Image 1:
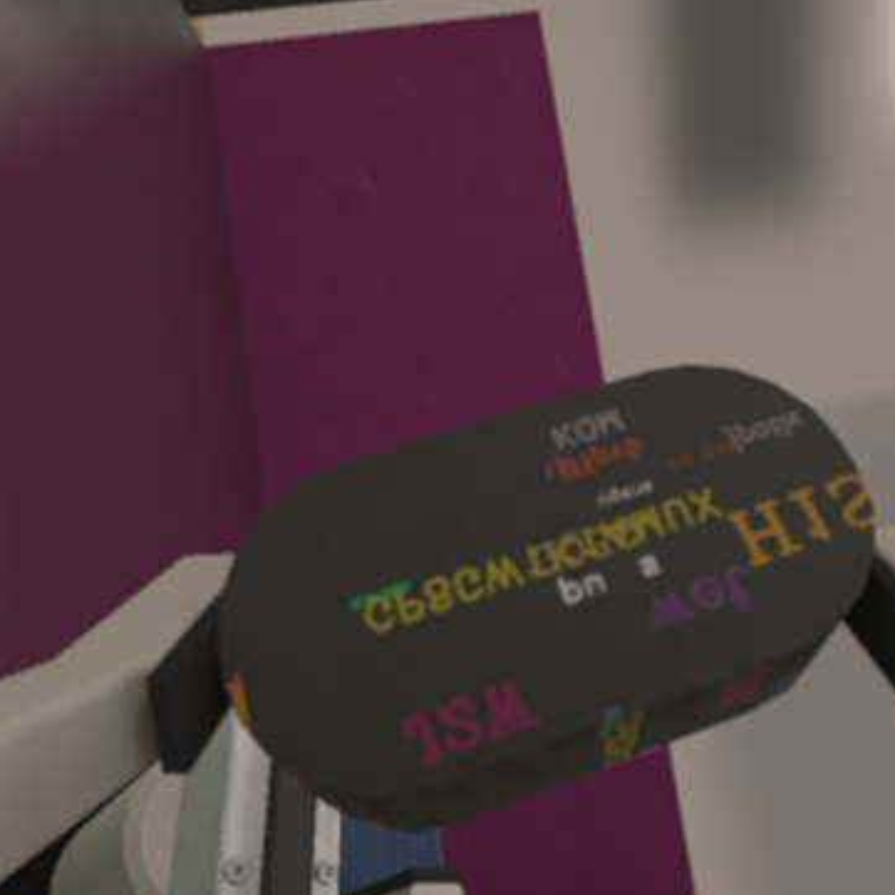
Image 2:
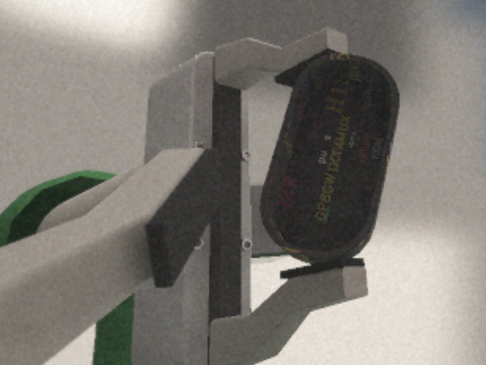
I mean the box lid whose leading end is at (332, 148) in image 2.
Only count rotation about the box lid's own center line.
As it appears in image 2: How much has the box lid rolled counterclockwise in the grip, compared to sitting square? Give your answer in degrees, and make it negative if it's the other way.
-18
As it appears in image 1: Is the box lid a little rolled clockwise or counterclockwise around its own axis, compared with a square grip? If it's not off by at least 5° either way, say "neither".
counterclockwise
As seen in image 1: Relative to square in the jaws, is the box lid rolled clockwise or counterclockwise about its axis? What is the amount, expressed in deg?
counterclockwise, 18°
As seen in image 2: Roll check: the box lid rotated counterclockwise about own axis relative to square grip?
no
